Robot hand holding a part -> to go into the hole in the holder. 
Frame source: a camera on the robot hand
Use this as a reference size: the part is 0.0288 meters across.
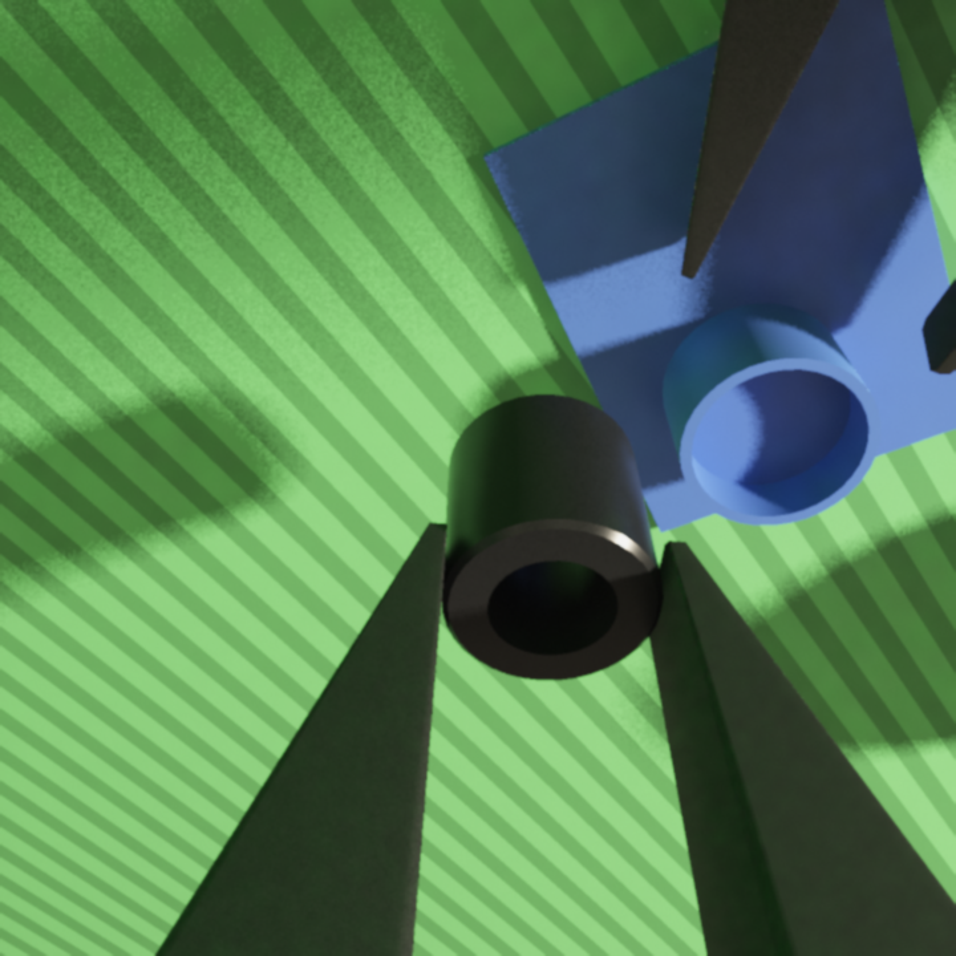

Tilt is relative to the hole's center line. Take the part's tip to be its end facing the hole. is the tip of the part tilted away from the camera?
no

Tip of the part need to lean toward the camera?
No

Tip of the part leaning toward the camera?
Yes

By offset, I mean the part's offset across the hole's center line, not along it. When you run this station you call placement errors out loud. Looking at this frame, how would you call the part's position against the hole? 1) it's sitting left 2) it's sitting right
1

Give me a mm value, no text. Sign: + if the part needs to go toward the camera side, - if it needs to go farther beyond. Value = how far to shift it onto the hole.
-16.6

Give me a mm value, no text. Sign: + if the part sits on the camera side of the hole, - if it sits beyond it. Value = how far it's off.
16.6

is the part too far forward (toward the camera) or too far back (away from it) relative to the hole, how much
too far forward, 16.6 mm
